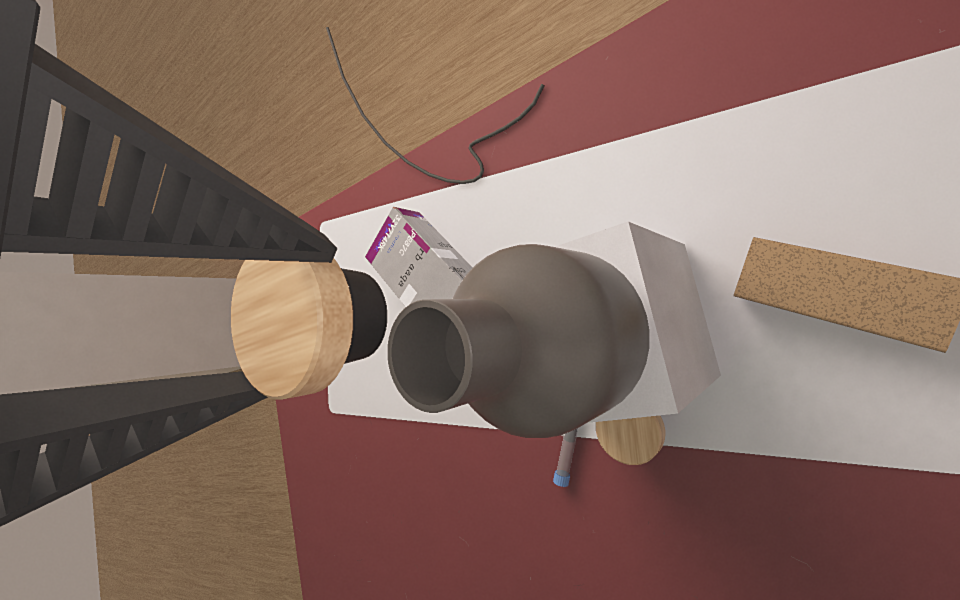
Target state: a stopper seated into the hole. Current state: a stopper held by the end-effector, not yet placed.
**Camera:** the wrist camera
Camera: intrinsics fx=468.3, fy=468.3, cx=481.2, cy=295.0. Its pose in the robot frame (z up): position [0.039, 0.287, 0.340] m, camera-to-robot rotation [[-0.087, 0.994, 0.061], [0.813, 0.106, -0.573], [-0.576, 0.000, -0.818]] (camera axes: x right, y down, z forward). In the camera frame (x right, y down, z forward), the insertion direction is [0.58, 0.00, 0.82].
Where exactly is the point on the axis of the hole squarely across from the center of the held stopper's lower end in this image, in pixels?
[398, 360]

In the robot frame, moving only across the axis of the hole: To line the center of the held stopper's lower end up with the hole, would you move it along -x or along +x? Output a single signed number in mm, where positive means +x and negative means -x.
11.2

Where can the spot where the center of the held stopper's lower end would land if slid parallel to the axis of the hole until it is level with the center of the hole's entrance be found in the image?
[385, 314]

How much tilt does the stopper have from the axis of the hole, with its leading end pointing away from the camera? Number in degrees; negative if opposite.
0

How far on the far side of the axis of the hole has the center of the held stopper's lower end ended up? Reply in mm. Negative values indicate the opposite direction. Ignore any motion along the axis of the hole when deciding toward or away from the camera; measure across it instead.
17.3

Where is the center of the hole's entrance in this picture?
[426, 355]

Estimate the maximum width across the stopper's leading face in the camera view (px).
87 px

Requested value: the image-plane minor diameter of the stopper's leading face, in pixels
58 px

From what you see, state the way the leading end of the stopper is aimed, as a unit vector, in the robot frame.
[0.00, 0.00, -1.00]

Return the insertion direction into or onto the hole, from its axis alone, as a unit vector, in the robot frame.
[0.00, 0.00, -1.00]

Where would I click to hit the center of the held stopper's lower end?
[356, 315]

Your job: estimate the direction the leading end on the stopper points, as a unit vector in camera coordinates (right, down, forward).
[0.58, 0.00, 0.82]

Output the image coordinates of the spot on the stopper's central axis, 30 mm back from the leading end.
[270, 319]

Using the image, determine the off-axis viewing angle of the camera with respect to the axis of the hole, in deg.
42°

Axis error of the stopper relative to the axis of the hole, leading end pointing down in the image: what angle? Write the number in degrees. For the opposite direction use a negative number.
0

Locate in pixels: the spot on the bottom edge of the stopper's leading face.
[360, 359]
